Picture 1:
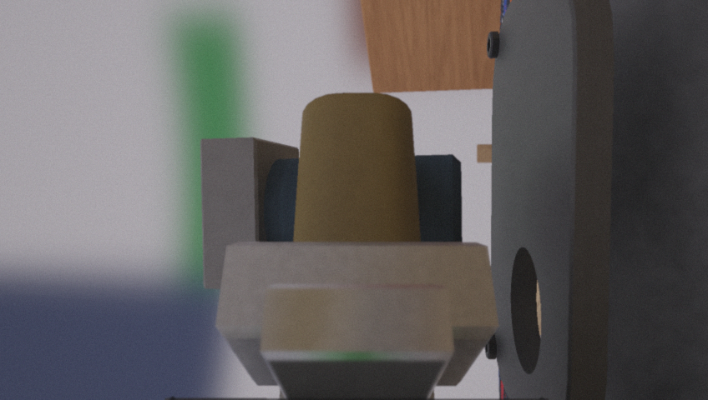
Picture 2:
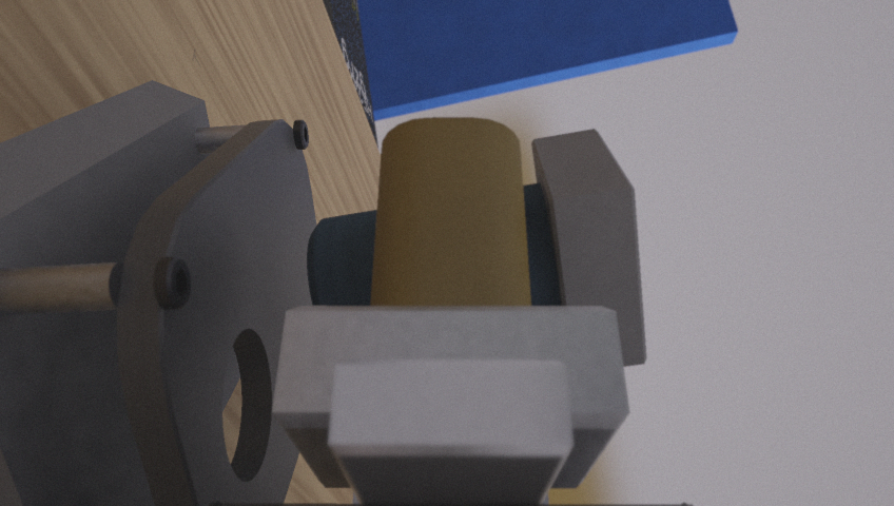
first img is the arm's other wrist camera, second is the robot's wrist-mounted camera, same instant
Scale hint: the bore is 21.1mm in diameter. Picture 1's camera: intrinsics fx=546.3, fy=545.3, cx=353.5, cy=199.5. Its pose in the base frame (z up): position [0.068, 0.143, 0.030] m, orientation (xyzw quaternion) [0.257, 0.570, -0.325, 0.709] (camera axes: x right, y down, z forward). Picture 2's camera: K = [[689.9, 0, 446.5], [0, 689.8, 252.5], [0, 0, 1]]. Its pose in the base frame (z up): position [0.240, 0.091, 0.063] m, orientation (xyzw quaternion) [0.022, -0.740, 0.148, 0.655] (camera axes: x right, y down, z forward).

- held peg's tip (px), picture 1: [461, 208]
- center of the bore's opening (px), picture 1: [524, 309]
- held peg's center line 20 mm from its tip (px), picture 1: [356, 209]
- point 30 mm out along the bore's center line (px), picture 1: [347, 307]
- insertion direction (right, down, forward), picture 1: [1.00, 0.00, -0.07]
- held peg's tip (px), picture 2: [325, 284]
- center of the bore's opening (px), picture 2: [249, 403]
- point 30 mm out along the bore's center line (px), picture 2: [462, 393]
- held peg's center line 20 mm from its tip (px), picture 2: [451, 264]
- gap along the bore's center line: 9 mm
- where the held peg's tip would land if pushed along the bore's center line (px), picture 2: [267, 287]
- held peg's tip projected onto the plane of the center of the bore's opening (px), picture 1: [512, 208]
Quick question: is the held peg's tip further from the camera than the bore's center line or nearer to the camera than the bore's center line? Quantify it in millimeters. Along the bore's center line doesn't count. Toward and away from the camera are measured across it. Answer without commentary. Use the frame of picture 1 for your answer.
7 mm further
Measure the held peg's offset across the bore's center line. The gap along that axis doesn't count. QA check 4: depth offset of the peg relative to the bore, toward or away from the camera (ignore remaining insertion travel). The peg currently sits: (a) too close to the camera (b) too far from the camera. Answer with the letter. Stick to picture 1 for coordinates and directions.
b
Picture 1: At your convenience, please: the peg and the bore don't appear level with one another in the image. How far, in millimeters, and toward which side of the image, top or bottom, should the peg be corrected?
Toward the bottom, 18 mm
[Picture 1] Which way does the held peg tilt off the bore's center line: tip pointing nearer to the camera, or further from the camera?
nearer
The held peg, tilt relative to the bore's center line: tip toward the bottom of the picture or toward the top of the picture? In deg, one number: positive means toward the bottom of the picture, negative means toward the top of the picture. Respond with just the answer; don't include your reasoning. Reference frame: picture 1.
0
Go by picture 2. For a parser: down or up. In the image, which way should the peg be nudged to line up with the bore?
down
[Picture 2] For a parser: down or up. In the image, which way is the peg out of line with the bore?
up
